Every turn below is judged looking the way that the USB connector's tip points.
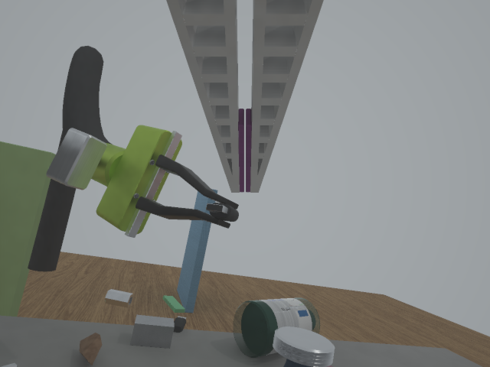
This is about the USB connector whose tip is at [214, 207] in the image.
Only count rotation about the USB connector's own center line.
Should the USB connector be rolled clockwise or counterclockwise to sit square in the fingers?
counterclockwise
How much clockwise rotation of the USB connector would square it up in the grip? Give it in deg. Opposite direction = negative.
-14.2
